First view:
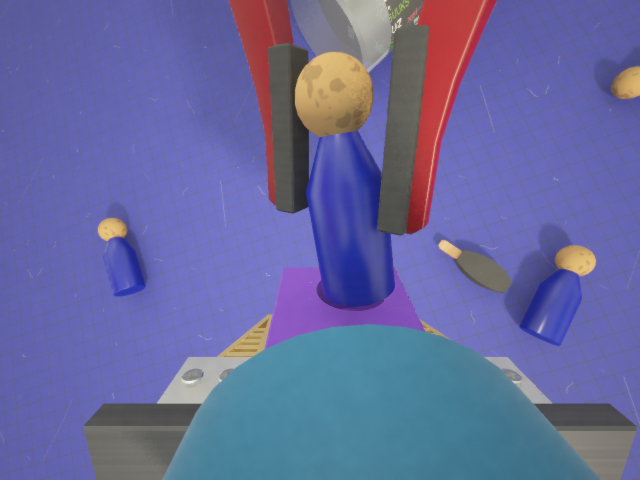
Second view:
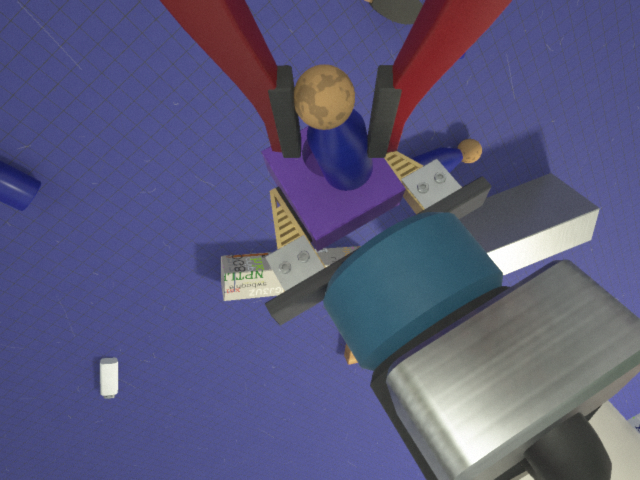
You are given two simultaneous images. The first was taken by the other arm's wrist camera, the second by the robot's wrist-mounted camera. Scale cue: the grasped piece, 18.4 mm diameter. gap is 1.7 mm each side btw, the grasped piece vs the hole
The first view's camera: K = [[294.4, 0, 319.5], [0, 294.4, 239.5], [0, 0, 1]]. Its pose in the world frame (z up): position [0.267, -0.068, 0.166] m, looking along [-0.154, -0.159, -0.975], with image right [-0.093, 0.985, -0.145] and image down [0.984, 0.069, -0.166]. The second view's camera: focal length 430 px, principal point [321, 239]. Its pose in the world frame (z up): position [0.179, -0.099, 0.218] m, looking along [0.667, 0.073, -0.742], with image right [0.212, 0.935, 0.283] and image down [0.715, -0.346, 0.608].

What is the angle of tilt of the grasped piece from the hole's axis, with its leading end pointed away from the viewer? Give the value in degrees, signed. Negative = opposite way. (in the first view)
-3
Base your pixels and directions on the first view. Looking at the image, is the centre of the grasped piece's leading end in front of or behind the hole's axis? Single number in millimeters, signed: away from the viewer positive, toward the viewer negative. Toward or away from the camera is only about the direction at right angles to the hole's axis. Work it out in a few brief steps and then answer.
The first view: leading end at [358, 288], hole at [351, 289]
The second view: leading end at [348, 167], hole at [329, 152]
Let g be the gap along the axis, d the offset away from the first view's camera, and s the offset to the right in the first view
s ≈ 2.0 mm
In the first view it looks 0.5 mm out along the axis: 0.84 g + 0.54 d - 0.01 s = 0.5
In the second view it looks -5.7 mm out along the axis: 0.46 g + 0.82 d + 0.34 s = -5.7
Solving: g = 8.8 mm, d = -12.7 mm
=> -12.7
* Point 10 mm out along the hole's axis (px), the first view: [352, 260]
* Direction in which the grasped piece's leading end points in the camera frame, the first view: [0.16, 0.93, 0.32]
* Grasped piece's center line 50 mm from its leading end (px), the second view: [320, 87]
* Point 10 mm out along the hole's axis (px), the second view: [329, 139]
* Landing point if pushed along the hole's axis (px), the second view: [347, 177]
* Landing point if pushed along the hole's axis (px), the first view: [357, 315]
